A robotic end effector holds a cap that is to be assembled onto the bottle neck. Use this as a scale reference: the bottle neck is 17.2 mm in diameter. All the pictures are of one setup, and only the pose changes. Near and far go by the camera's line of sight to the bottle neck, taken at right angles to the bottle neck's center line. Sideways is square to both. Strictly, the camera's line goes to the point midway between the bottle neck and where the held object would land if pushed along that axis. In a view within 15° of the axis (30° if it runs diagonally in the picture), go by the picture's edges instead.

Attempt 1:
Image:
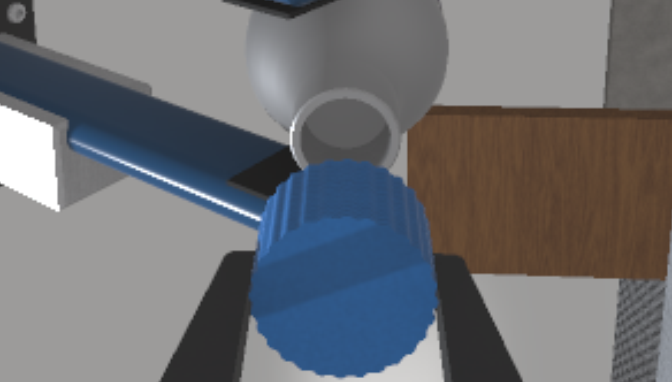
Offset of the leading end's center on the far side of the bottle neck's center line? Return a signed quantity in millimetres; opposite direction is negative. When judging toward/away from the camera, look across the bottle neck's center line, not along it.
0.0
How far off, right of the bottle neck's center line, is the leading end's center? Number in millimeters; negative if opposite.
0.0
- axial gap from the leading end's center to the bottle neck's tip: 27.4 mm

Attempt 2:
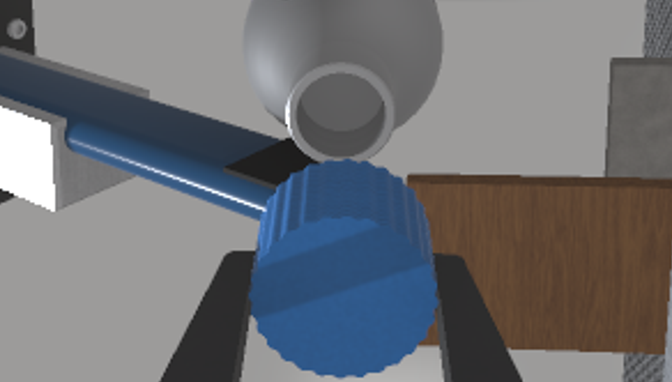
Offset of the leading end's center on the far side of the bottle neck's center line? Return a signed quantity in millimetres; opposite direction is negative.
4.9
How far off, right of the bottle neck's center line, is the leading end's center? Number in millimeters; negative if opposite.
0.8
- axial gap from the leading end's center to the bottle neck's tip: 30.1 mm

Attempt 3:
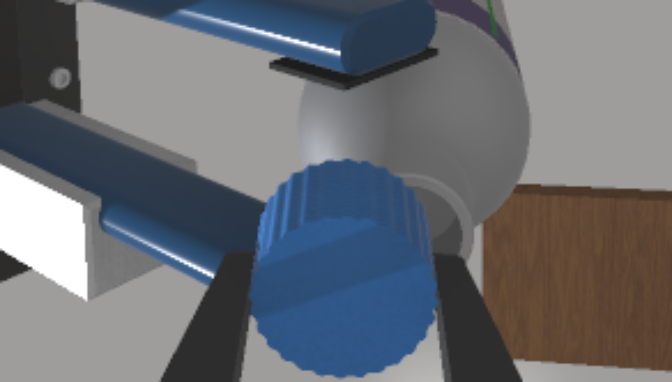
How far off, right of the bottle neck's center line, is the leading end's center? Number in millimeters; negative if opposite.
-8.1
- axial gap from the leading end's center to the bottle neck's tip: 1.6 mm

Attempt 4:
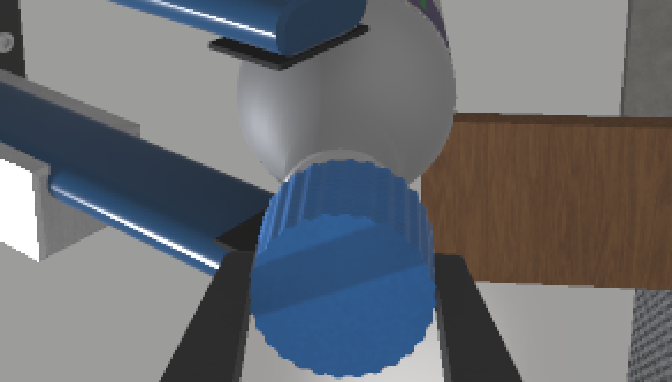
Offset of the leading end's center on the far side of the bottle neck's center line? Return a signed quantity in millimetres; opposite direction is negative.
-2.2
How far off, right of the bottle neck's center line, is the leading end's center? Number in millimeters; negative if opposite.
1.1
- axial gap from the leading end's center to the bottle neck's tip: 11.7 mm

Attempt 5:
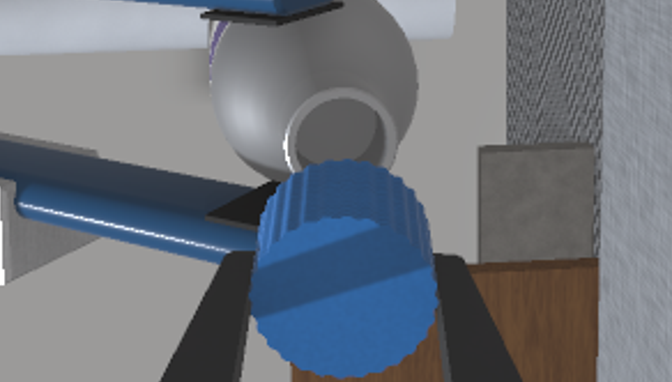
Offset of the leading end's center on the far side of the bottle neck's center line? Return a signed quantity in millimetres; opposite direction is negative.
4.1
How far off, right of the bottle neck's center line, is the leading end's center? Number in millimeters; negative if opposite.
-4.5
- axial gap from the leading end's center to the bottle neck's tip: 22.2 mm

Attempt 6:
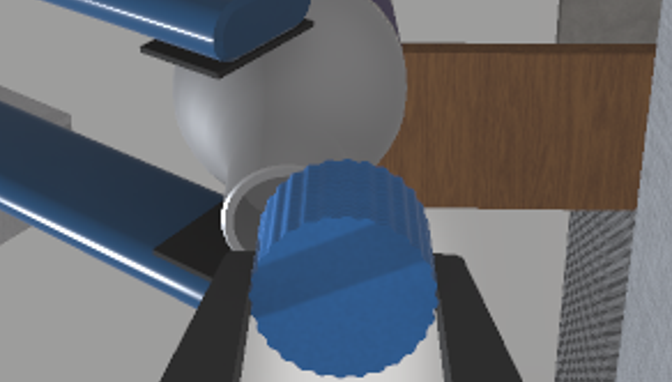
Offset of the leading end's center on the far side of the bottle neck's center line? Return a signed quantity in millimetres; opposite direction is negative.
0.5
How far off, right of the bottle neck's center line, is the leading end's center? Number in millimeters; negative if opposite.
7.3
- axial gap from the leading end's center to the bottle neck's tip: 2.3 mm

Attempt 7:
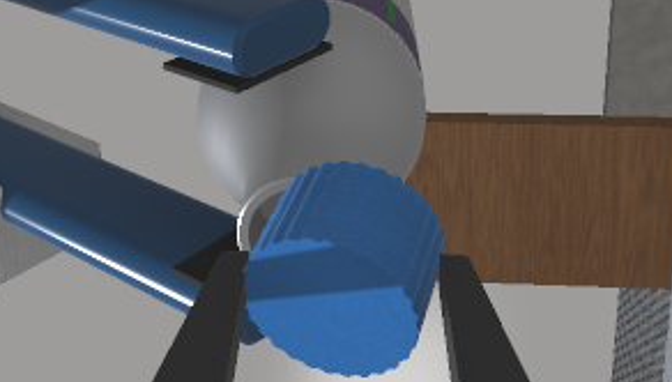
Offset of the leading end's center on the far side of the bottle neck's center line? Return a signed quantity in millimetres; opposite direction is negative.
-3.6
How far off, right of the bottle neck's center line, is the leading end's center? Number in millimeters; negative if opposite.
7.8
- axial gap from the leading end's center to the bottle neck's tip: 4.0 mm

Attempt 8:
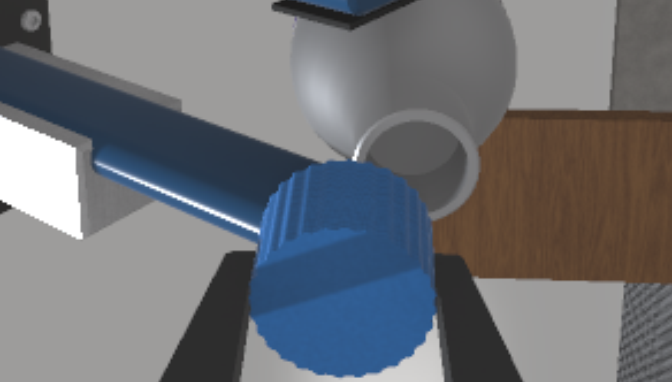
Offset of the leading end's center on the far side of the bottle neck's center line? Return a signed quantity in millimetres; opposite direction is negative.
4.1
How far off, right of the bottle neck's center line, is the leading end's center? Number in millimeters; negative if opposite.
-9.6
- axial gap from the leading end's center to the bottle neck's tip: 8.5 mm
